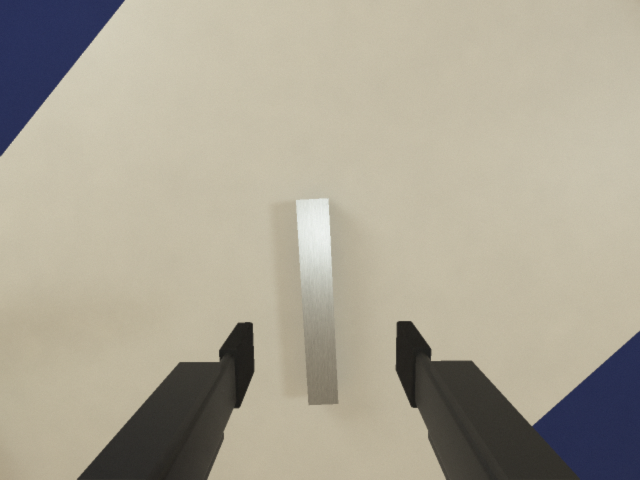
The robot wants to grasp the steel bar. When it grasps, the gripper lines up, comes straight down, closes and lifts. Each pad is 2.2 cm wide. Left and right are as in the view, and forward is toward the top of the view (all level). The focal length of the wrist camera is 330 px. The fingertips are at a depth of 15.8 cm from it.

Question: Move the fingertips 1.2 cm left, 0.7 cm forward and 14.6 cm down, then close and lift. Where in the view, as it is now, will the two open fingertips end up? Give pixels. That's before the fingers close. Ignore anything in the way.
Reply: (274, 268) and (348, 268)

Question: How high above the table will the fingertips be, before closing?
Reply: 3.2 cm

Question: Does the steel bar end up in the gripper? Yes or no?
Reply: No
